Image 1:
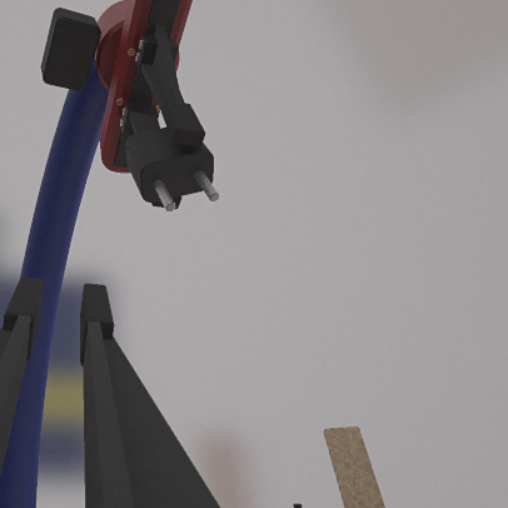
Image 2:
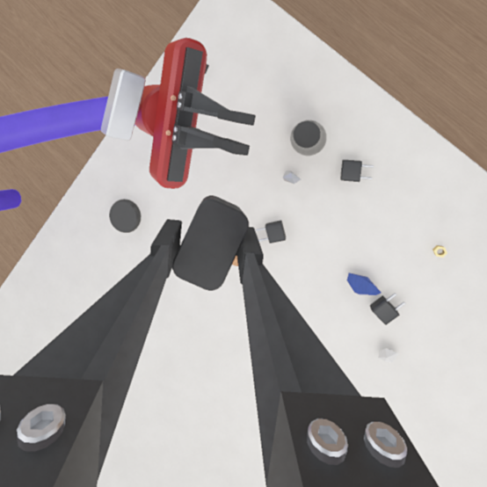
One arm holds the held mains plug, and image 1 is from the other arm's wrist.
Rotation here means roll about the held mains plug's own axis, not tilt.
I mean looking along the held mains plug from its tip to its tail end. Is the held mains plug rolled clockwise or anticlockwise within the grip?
Anticlockwise
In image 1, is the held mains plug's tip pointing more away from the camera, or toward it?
Toward
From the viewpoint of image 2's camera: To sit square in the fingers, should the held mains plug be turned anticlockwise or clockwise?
Anticlockwise
